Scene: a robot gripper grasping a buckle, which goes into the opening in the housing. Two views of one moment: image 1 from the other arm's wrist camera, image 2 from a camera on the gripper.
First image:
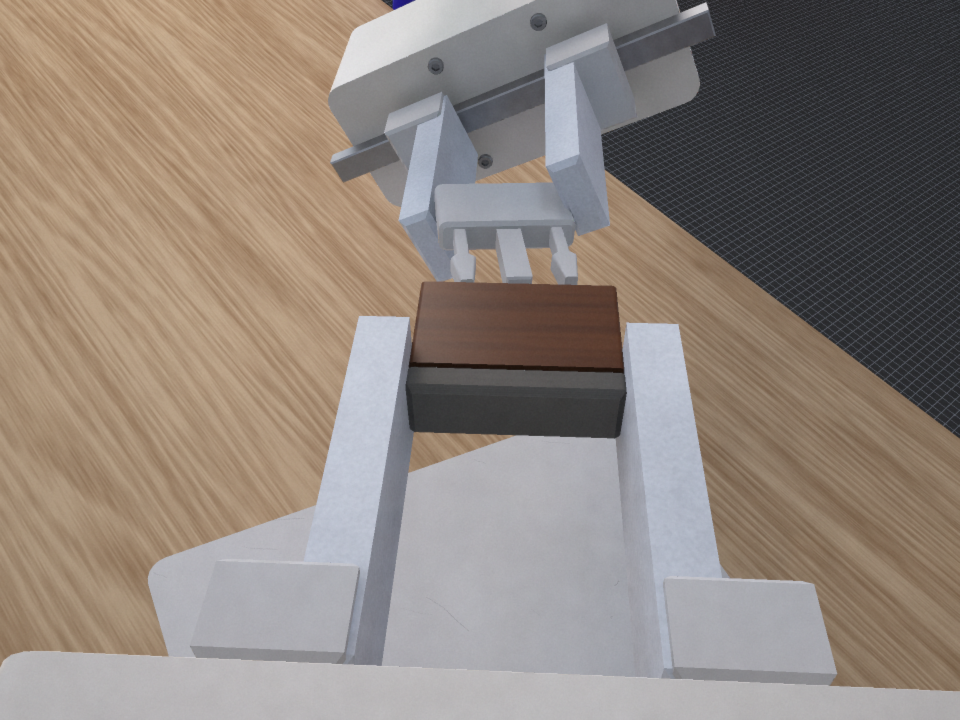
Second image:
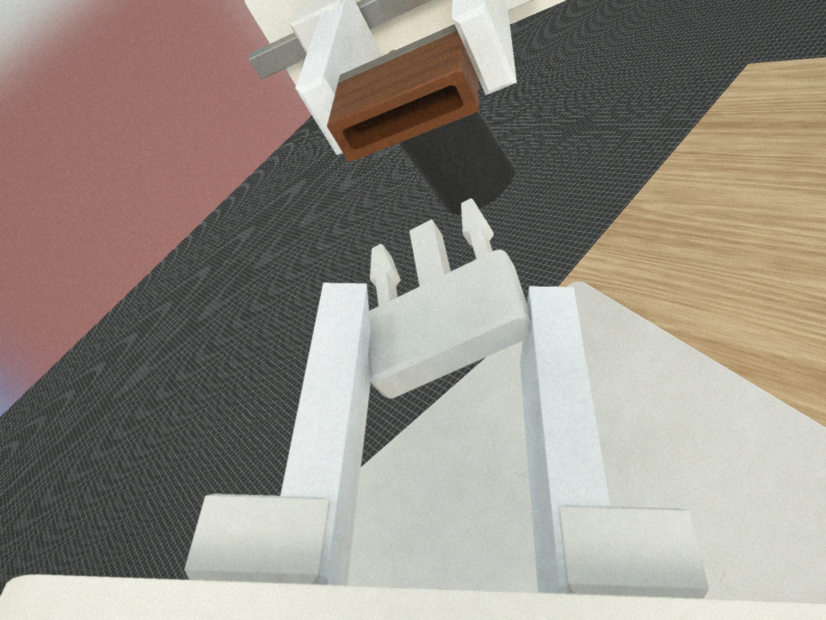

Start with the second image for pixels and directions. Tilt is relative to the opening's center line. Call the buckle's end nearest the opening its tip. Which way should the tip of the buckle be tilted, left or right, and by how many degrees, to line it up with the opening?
Right, 9 degrees

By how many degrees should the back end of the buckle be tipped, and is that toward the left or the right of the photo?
9°, toward the left.

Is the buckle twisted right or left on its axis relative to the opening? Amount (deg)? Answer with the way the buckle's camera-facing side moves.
3° left

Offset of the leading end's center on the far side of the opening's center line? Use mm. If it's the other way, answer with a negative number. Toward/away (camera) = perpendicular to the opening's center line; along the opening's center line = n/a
15

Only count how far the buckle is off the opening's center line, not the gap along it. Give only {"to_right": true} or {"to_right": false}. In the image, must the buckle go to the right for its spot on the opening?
{"to_right": false}

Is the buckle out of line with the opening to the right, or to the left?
right

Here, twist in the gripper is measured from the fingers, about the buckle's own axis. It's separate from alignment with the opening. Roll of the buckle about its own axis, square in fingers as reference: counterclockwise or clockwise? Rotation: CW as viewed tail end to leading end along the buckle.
counterclockwise
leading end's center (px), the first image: [519, 287]
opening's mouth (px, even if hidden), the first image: [517, 306]
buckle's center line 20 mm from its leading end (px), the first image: [508, 239]
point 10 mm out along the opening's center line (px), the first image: [518, 274]
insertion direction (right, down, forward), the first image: [-0.05, 0.70, -0.72]
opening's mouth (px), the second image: [401, 118]
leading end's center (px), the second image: [425, 231]
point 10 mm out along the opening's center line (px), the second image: [399, 139]
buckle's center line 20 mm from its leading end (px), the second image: [437, 287]
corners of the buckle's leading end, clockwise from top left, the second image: [370, 248], [471, 197], [481, 213], [381, 263]
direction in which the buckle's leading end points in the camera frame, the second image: [-0.11, -0.68, 0.73]
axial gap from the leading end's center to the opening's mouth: 26 mm
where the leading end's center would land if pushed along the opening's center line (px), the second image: [428, 170]
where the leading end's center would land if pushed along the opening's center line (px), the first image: [516, 367]
